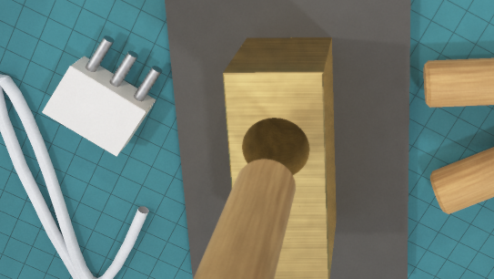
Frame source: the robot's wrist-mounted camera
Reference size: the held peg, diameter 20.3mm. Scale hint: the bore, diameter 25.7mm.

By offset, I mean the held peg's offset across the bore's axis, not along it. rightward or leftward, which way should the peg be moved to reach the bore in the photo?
leftward
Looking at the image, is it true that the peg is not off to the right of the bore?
No
